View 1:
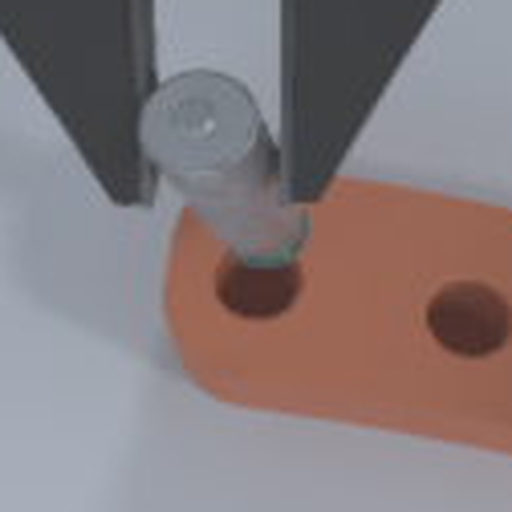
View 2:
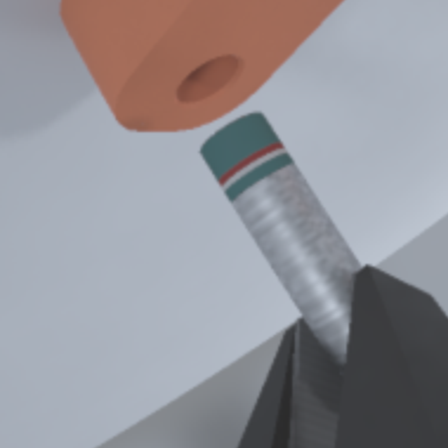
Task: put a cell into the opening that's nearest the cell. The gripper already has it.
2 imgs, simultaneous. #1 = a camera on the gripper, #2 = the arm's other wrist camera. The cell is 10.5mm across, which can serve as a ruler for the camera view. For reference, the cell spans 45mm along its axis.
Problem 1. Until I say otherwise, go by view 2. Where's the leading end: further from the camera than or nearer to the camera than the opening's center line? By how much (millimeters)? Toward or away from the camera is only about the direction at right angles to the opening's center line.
3.6 mm nearer
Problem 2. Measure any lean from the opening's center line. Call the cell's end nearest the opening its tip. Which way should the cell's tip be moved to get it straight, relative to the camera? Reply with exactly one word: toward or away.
away
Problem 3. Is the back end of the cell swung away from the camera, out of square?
Yes
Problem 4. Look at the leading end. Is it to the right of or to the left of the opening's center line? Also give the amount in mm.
1.4 mm left
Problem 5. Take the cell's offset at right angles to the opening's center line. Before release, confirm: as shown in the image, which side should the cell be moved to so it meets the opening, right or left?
Right
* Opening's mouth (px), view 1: [256, 279]
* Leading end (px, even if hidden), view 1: [265, 229]
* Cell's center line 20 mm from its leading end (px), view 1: [239, 188]
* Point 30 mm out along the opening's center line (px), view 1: [253, 199]
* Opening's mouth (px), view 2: [209, 82]
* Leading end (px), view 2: [230, 131]
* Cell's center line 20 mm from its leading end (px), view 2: [307, 252]
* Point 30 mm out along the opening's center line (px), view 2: [321, 246]
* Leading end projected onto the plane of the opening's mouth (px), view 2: [195, 78]
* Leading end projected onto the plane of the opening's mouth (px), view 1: [265, 254]
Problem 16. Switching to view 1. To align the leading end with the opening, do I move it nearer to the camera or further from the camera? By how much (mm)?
3.6 mm nearer
